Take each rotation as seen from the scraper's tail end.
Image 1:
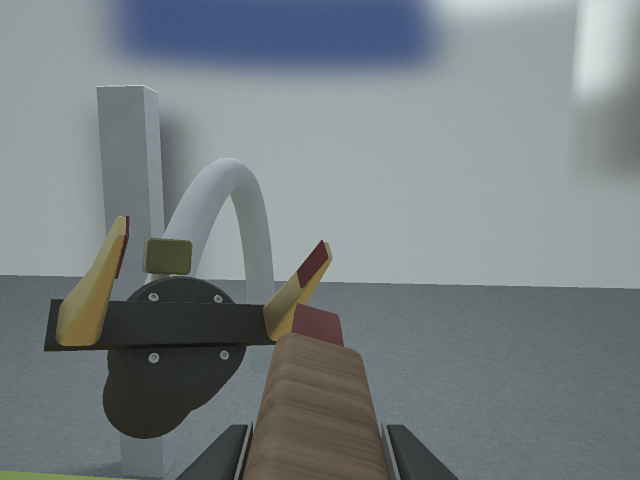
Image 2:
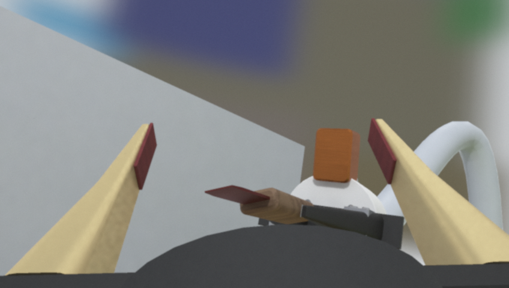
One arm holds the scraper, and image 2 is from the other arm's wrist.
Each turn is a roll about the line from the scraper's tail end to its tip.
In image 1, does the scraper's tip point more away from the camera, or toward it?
Away
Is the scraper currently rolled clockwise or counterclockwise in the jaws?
Clockwise
